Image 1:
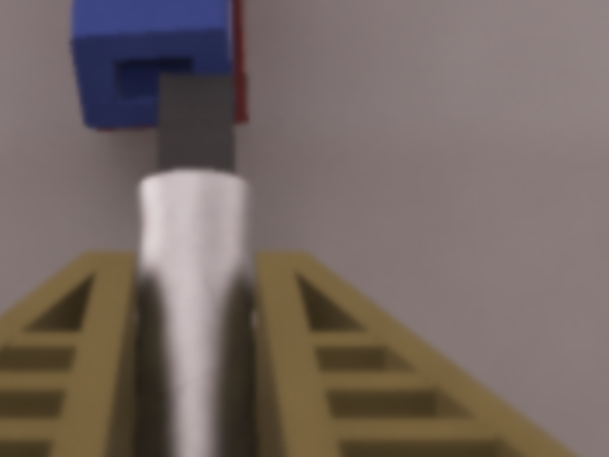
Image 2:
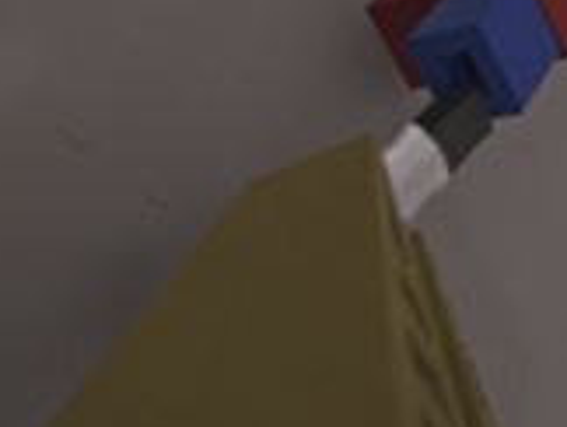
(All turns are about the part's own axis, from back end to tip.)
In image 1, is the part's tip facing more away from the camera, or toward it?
away
